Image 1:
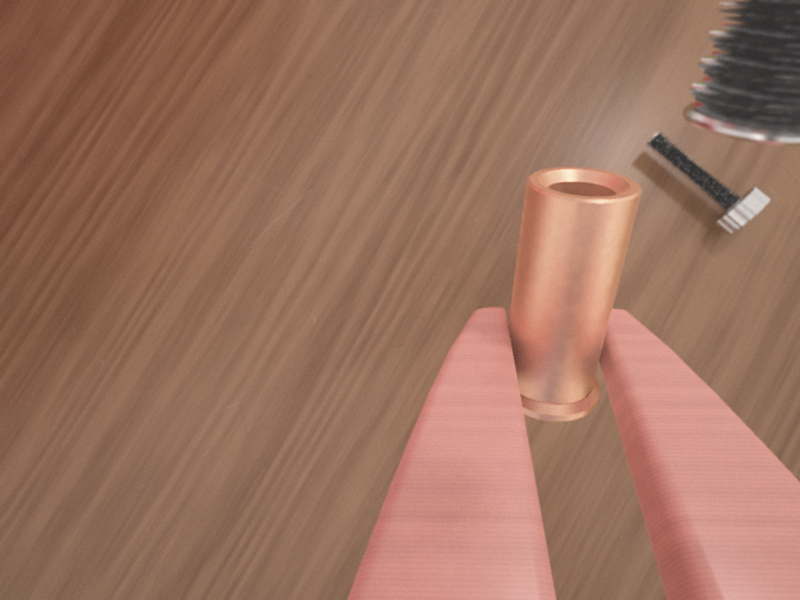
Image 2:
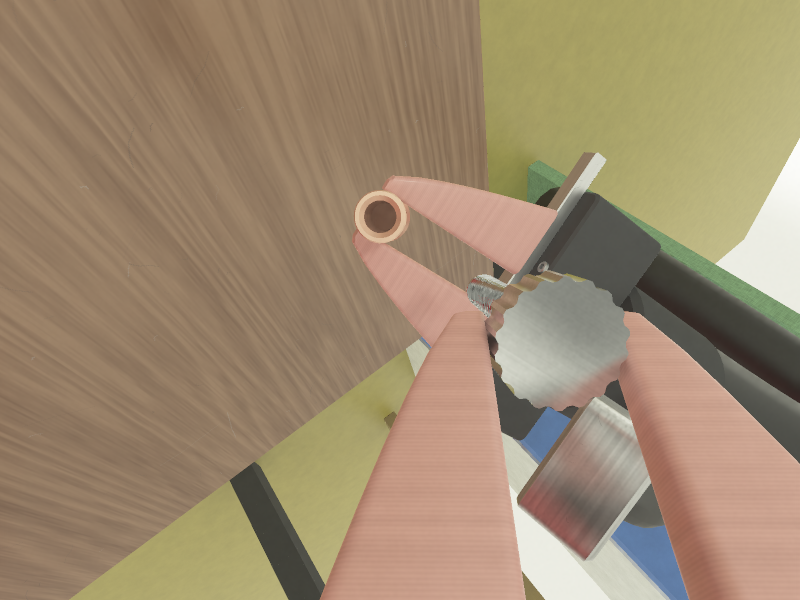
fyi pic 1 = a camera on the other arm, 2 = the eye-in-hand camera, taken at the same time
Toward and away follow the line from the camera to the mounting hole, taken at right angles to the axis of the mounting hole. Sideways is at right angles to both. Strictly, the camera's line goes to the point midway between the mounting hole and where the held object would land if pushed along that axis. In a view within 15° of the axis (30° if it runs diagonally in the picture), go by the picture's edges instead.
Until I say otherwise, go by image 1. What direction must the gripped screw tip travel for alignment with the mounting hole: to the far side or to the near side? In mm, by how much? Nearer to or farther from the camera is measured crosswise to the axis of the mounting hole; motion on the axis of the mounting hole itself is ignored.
34.9 mm to the far side
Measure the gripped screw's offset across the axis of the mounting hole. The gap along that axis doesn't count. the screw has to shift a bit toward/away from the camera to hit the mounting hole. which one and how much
away, 34.9 mm
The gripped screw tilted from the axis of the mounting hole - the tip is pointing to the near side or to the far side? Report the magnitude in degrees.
3° to the far side
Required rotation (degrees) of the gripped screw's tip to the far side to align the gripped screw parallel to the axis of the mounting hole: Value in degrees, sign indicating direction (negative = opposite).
-3
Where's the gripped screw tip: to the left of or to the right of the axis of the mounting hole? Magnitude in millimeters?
14.1 mm right
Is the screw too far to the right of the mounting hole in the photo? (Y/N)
Y
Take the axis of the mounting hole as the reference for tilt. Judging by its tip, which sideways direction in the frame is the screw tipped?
Left
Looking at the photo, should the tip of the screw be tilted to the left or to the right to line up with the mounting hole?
To the right.
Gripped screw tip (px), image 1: [751, 126]
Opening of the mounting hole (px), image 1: [583, 181]
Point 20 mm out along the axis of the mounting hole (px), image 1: [610, 36]
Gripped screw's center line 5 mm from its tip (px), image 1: [783, 51]
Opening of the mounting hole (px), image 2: [380, 216]
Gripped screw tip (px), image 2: [482, 290]
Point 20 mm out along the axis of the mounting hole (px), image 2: [376, 216]
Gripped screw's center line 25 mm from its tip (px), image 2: [505, 306]
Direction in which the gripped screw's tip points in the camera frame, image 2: [-0.06, -0.17, 0.98]
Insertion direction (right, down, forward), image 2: [0.01, -0.16, 0.99]
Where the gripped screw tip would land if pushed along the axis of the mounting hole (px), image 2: [474, 283]
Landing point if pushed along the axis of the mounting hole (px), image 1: [688, 310]
